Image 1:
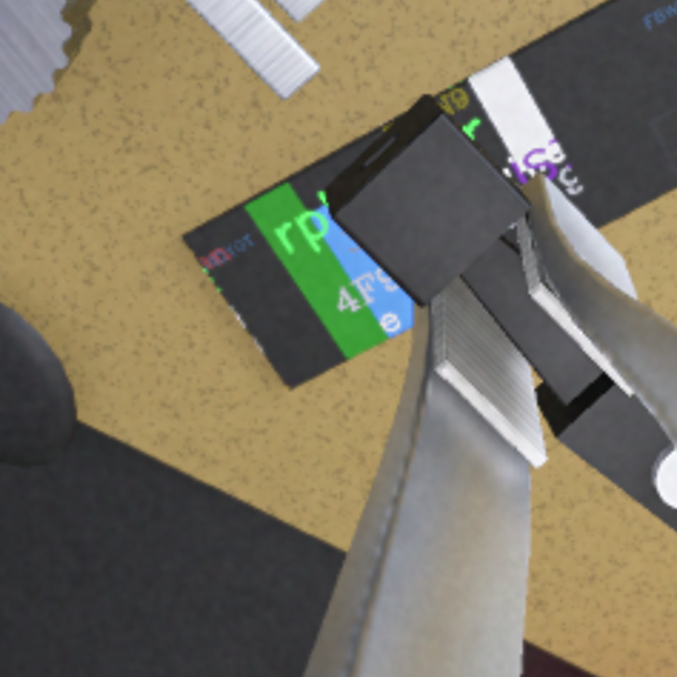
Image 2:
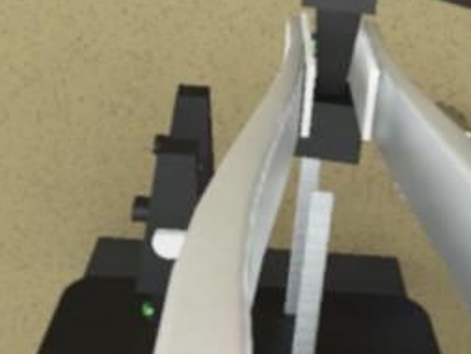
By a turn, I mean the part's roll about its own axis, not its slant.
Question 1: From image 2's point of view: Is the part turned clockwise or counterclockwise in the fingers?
clockwise

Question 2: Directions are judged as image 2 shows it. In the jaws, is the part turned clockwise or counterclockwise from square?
clockwise

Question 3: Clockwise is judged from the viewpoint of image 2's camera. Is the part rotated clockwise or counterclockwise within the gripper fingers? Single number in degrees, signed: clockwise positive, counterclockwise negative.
+9
